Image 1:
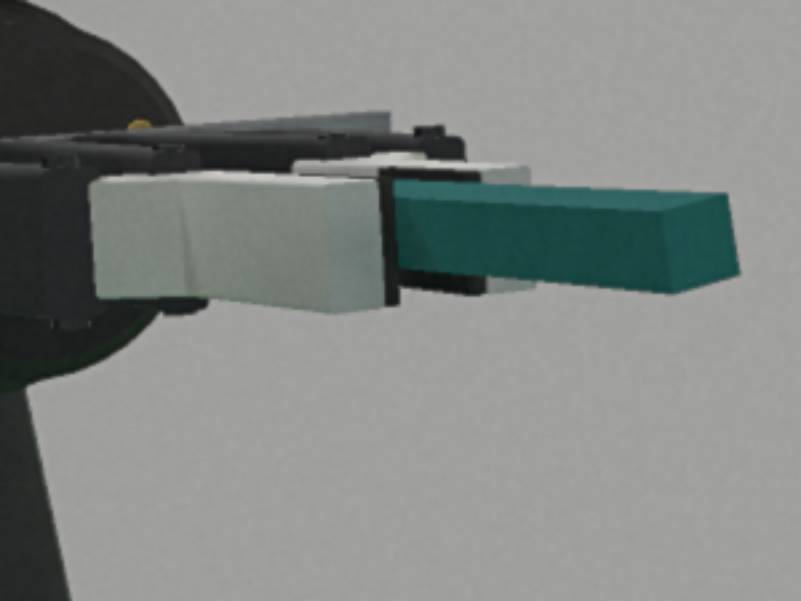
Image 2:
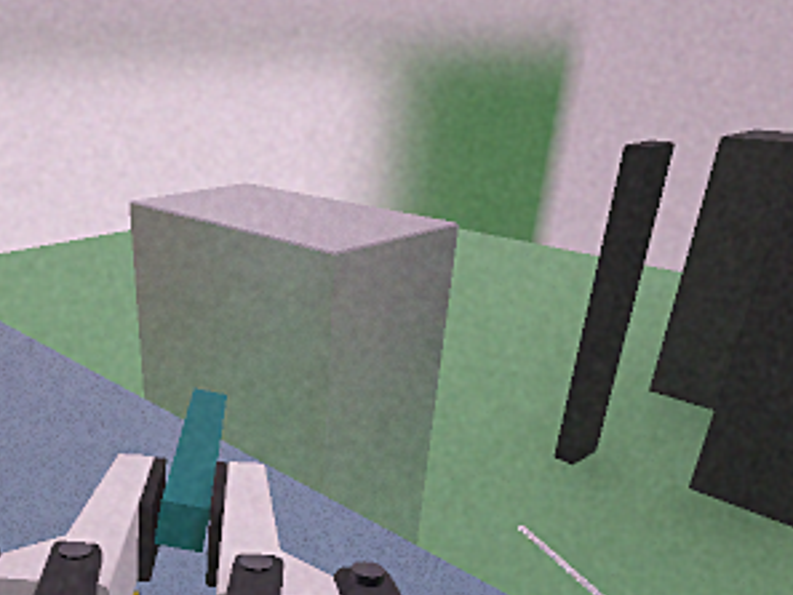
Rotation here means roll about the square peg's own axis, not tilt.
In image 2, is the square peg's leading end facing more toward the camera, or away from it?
away

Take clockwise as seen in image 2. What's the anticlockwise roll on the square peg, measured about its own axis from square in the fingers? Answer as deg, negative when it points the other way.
-7

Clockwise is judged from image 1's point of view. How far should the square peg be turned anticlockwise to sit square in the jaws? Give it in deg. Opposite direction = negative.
-7

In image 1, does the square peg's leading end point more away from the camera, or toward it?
toward
